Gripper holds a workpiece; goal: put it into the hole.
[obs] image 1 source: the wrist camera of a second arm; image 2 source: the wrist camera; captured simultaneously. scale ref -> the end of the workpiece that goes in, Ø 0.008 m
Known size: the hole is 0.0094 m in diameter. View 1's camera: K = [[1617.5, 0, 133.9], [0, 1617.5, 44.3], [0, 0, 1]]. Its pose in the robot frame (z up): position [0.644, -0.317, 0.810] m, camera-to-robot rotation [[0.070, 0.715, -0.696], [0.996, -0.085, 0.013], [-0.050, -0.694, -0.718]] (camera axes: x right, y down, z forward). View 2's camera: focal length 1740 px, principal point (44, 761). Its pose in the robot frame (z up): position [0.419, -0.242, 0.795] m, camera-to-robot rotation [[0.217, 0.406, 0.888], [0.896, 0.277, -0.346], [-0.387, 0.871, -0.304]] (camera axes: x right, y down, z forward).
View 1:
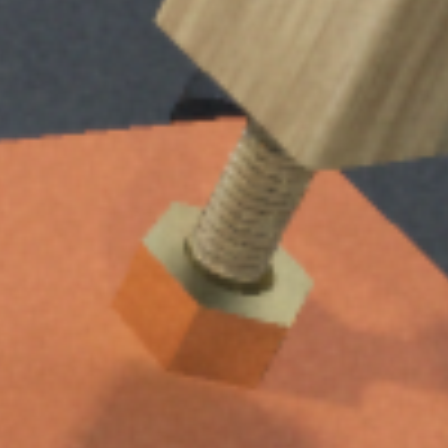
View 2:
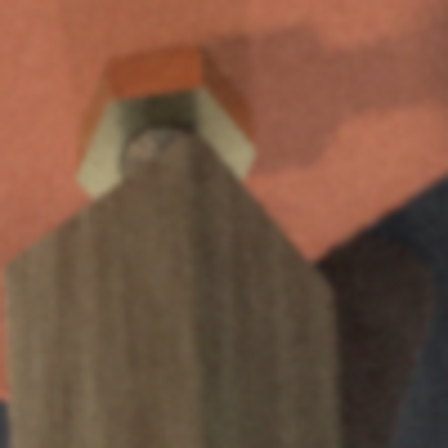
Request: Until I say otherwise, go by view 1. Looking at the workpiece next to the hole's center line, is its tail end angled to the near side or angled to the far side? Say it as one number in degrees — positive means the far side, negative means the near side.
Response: 0
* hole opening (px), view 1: (229, 261)
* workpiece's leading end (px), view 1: (226, 256)
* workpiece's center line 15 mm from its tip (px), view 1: (289, 130)
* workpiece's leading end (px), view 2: (162, 161)
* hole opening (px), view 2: (165, 165)
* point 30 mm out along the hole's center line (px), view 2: (176, 354)
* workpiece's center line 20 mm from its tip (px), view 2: (168, 282)
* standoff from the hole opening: 0.2 mm
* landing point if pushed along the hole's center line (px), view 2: (162, 161)
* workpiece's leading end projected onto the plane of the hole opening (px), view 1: (225, 257)

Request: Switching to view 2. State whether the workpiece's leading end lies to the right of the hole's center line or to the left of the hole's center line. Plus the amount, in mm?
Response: left, 0.3 mm
